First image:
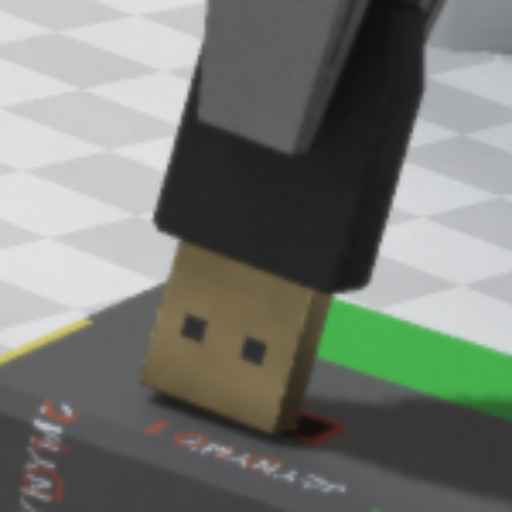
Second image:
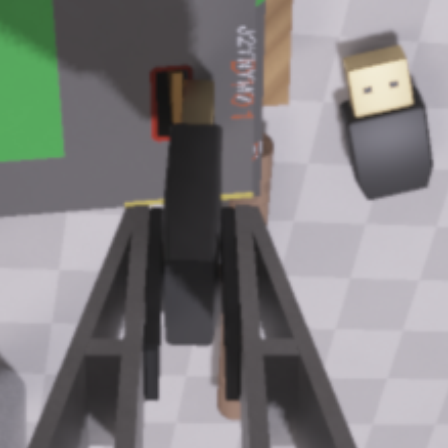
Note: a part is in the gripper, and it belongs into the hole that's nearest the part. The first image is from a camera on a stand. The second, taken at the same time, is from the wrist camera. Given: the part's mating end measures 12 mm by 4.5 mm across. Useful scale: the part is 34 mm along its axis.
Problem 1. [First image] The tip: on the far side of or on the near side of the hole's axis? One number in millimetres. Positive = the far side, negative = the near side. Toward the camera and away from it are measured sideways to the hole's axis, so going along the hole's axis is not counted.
-3
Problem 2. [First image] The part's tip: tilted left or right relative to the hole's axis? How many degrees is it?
left, 6°
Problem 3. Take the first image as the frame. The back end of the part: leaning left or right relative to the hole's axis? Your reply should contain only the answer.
right
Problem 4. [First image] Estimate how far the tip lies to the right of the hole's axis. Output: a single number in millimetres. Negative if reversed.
-3
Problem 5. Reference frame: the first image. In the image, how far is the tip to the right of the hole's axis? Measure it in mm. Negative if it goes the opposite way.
-3
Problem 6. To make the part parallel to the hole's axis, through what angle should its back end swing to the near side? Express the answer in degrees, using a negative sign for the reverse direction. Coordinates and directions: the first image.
+6
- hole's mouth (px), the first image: [254, 410]
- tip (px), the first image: [216, 407]
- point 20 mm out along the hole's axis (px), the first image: [298, 166]
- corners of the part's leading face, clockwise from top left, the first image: [136, 383], [162, 379], [296, 431], [271, 436]
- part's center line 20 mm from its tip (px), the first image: [286, 160]
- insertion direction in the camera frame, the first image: [-0.17, 0.97, 0.19]
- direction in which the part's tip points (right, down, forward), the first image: [-0.27, 0.96, 0.08]
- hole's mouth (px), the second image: [172, 103]
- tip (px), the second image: [199, 113]
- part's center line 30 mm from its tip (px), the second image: [190, 274]
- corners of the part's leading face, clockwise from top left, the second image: [183, 78], [215, 79], [214, 146], [184, 145]
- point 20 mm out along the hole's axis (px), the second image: [185, 207]
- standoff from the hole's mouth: 1 mm
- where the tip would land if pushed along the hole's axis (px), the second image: [198, 109]
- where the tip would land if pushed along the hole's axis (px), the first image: [215, 415]
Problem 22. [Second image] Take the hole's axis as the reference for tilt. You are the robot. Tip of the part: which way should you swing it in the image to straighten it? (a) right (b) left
b
